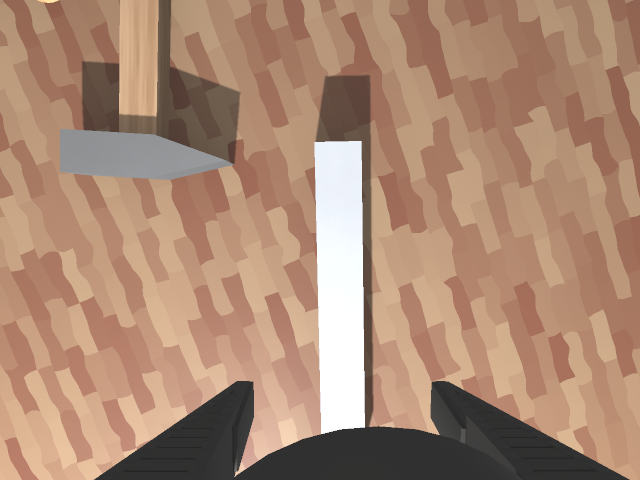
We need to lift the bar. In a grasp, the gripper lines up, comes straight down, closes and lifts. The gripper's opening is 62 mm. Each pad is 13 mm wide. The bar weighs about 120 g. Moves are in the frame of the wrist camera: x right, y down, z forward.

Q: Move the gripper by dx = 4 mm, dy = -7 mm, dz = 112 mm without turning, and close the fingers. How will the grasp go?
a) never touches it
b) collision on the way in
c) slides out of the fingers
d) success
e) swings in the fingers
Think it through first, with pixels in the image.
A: Open fingertips: (290, 315) and (385, 316)
Their height above the table: 4 mm
Way in: clear.
The fingers overlap it by 19 mm from their tips.
Width at the pads: 26 mm
Once gripped, the pads press on it head-on.
Weight: about 120 g
Center of mass: (339, 315), 3 mm horizontally from the middle of where it's gripped
The pads can hold that.
Answer: d
